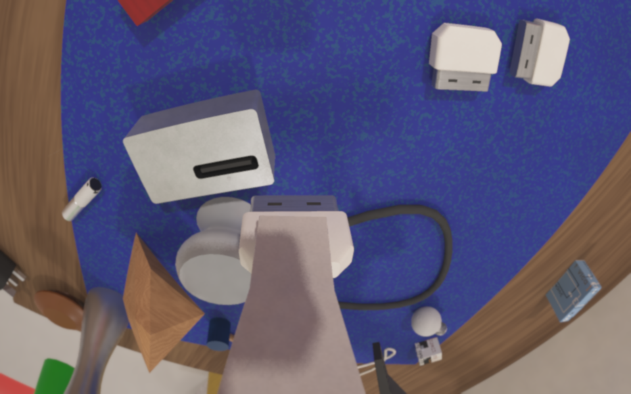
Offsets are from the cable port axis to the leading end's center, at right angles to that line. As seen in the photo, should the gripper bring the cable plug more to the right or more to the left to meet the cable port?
It should bring it more to the left.

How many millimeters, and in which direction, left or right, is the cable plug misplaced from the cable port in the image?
32 mm, right

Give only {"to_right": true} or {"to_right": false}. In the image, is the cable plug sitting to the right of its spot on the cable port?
{"to_right": true}

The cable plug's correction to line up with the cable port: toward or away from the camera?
Away

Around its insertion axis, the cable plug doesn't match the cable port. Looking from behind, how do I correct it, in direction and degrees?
Counter-clockwise by 11.2°
